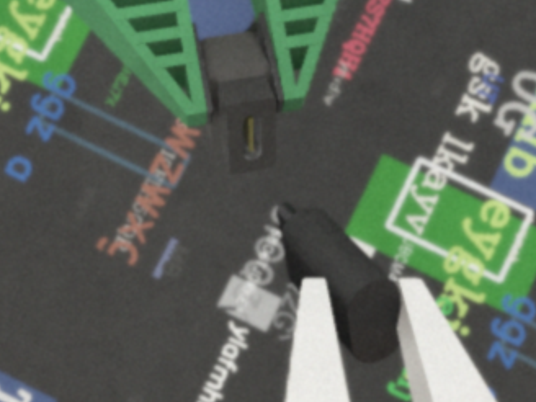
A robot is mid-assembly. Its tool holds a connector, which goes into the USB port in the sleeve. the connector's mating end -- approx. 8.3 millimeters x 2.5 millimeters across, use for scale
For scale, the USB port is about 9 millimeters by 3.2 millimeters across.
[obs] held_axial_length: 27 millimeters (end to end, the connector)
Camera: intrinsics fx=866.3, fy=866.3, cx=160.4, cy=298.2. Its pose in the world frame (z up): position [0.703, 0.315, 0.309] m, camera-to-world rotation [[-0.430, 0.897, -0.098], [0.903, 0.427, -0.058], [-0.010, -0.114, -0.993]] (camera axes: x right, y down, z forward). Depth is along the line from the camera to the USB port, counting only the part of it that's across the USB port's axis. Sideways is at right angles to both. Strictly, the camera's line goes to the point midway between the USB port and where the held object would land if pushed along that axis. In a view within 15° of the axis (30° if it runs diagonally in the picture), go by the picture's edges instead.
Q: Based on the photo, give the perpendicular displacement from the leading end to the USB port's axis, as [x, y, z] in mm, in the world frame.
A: [0.0, 0.0, 0.0]
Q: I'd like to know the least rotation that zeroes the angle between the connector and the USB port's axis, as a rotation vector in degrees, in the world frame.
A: [2, 10, -9]
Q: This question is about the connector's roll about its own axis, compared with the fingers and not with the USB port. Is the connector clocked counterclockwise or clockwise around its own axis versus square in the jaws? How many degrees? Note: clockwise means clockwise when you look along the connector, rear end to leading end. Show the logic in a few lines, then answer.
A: Across its leading end, its midline runs from x=278, y=227 to x=293, y=221
Square in the fingers, that would run from x=278, y=225 to x=293, y=223
So it's rolled about 14° counterclockwise
=> counterclockwise, 14°
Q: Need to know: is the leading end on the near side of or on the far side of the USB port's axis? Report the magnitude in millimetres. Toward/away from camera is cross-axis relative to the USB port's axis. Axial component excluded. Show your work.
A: Leading end at x=286, y=224, USB port at x=252, y=137
Gap along the axis ≈ 24.7 mm
Pushed straight in, it lands at x=252, y=137
Its miss has a component of 0.0 px to the near side
Scale that way ≈ 4.8 px/mm
Offset = 0.0 / 4.8 = 0.0 mm
=> 0.0 mm
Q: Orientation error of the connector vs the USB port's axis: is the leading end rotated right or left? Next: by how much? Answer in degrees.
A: left, 13°
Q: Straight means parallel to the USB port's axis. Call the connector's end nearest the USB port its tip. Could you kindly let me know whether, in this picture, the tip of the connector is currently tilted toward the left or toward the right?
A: The tip is tilted toward the left.
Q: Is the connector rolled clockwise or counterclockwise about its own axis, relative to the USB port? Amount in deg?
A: counterclockwise, 7°
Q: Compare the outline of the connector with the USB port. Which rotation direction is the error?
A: Counterclockwise
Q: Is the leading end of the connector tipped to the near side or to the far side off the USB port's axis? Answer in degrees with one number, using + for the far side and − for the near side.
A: 3
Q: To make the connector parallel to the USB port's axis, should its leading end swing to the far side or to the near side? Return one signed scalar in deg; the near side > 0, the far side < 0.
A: 3
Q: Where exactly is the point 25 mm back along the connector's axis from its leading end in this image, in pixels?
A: x=368, y=314
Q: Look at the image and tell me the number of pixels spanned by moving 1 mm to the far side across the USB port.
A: 4.8
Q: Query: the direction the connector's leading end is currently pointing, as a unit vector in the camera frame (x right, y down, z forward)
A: [-0.31, -0.54, 0.78]
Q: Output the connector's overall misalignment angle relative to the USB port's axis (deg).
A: 13°
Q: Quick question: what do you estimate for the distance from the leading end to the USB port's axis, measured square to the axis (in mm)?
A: 0.0 mm
